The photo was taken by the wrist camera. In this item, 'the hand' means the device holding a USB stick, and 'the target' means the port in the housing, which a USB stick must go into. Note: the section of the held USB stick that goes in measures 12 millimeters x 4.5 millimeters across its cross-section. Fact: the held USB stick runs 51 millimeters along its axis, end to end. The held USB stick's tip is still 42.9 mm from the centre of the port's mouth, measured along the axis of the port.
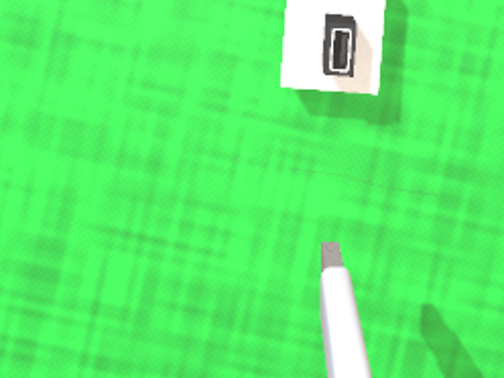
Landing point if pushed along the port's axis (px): (322, 183)
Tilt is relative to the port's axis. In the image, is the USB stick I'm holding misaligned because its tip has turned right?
No
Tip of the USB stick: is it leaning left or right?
Left.
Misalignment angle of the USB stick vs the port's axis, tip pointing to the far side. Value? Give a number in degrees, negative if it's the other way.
-1
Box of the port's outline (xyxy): [331, 30, 349, 69]
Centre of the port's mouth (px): (340, 50)
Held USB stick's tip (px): (330, 264)
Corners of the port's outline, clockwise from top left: (334, 30), (349, 31), (346, 69), (331, 68)
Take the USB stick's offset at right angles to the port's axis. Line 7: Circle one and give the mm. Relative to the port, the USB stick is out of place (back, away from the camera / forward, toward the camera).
Back, away from the camera, 41.7 mm
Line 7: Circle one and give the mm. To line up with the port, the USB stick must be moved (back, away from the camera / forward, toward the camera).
Forward, toward the camera, 41.7 mm
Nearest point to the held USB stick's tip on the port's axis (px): (353, 94)
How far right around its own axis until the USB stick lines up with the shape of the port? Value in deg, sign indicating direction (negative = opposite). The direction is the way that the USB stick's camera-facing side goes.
4
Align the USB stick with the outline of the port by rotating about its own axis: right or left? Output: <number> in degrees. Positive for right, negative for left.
4
